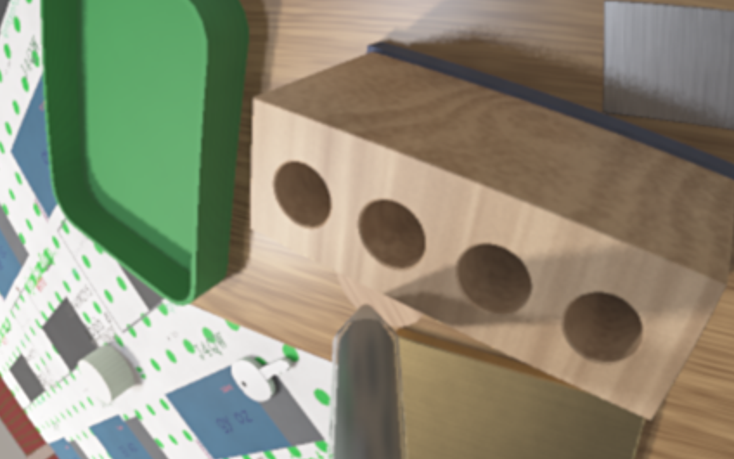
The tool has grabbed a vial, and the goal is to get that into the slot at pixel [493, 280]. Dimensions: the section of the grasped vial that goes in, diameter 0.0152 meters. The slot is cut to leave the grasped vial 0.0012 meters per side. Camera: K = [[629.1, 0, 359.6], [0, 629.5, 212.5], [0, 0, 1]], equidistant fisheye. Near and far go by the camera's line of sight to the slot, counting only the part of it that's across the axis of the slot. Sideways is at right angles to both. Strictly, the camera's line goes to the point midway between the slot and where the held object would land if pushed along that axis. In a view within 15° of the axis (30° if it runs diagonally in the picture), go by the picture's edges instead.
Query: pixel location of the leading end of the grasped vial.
[366, 310]
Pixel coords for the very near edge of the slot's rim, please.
[516, 257]
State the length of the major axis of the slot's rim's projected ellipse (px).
80 px
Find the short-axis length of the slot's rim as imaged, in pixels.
64 px
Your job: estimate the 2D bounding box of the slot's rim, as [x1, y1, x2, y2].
[457, 244, 531, 315]
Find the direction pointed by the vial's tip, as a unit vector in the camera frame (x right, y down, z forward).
[0.00, -0.46, 0.89]
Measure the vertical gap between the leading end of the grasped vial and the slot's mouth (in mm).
2.9 mm
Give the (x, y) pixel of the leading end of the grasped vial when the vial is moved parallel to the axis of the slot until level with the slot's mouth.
[372, 304]
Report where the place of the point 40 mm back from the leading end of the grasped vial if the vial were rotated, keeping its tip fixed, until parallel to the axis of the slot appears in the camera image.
[262, 406]
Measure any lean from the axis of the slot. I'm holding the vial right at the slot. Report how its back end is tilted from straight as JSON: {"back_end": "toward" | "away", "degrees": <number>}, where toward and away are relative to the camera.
{"back_end": "toward", "degrees": 19}
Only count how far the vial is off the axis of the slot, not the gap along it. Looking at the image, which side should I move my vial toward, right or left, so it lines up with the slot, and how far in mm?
Right, 16.9 mm
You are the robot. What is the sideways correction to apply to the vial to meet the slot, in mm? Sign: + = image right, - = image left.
+16.9 mm
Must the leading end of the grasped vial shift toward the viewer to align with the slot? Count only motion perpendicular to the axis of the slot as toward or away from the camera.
yes
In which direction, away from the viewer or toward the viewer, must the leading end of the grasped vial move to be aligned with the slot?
toward
